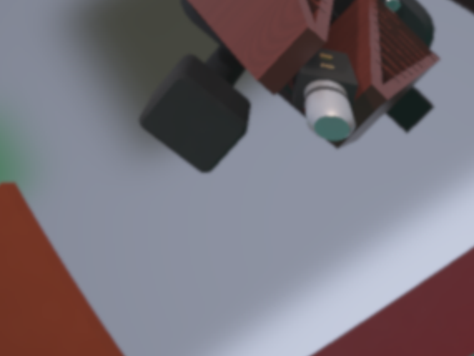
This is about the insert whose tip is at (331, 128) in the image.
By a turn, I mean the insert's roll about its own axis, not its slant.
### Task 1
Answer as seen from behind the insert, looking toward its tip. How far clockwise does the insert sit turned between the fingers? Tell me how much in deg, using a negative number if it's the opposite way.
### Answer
30
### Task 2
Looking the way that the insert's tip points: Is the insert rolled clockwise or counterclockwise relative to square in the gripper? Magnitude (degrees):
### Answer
Clockwise, 30°
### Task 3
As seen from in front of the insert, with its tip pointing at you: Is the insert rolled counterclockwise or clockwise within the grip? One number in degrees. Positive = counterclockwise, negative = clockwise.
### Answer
30
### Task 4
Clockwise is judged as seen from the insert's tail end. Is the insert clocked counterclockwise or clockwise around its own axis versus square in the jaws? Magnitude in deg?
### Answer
Clockwise, 30°
